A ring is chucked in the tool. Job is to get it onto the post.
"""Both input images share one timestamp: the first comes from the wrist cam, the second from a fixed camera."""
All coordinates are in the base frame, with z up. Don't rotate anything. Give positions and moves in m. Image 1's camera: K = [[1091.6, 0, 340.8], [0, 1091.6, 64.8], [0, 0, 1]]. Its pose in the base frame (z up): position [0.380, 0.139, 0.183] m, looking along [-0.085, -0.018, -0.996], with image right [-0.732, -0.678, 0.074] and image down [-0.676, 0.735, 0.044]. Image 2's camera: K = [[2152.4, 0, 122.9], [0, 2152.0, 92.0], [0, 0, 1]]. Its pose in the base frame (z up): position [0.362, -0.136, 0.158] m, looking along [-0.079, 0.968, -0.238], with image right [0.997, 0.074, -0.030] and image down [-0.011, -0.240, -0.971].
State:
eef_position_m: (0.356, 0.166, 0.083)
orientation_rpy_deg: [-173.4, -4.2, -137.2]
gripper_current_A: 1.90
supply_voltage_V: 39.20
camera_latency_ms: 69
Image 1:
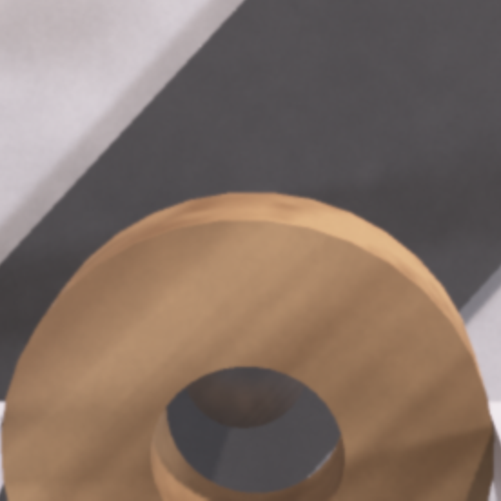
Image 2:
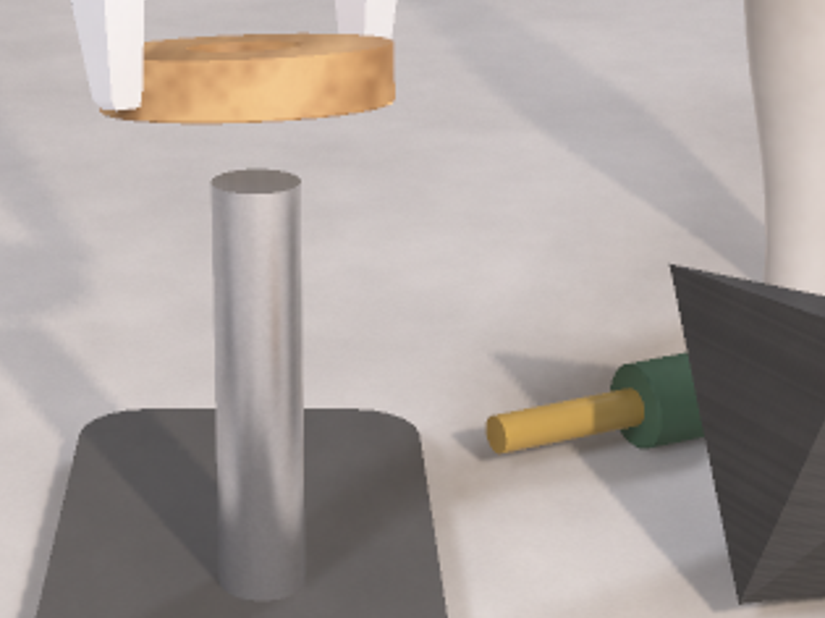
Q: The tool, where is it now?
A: (0.356, 0.166, 0.083)
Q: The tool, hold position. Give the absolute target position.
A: (0.356, 0.166, 0.083)
